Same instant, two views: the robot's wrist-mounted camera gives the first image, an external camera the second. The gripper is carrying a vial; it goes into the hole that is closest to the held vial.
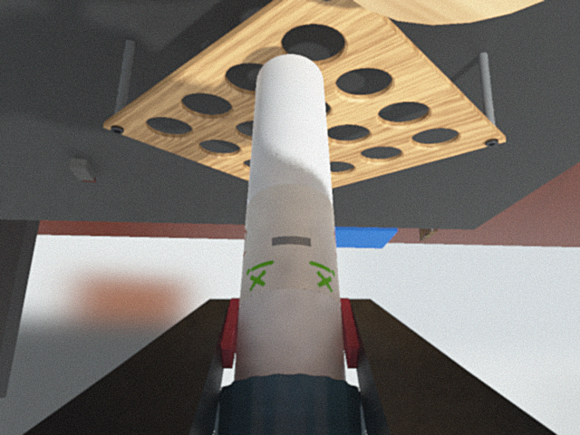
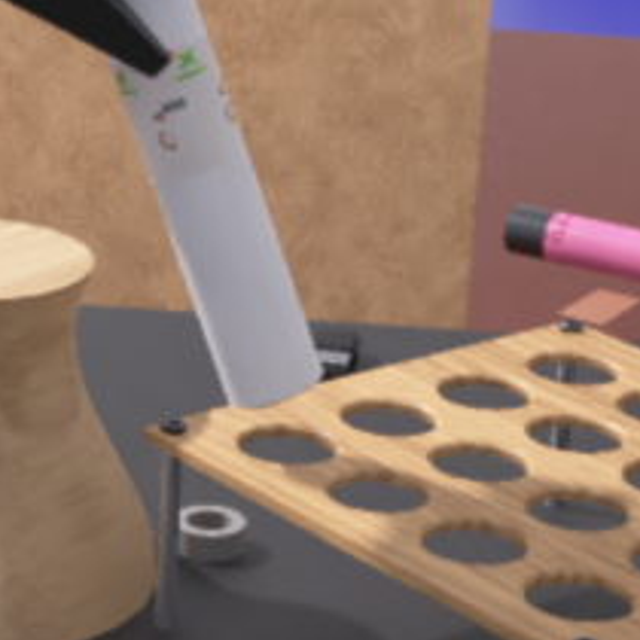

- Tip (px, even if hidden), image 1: (290, 82)
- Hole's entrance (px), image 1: (312, 48)
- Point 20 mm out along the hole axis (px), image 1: (312, 95)
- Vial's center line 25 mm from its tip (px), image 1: (290, 129)
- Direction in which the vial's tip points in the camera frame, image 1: [0.00, -0.79, 0.61]
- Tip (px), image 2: (277, 390)
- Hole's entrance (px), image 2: (288, 444)
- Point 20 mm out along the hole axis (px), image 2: (293, 368)
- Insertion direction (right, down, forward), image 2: [-0.06, 0.95, 0.30]
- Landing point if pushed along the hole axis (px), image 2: (273, 455)
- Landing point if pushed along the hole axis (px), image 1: (291, 42)
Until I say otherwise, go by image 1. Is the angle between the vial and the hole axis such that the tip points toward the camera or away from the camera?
Away
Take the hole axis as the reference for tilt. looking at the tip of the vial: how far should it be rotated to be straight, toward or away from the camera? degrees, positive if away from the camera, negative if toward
-22°
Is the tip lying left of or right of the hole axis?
Left
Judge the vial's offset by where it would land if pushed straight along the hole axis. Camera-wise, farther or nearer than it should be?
Nearer
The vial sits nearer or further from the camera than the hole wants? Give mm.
Nearer, 3.2 mm.
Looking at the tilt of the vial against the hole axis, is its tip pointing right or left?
Left
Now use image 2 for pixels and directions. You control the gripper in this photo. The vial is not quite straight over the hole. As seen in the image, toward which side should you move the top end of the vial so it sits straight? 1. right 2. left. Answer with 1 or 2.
1
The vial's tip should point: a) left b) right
a
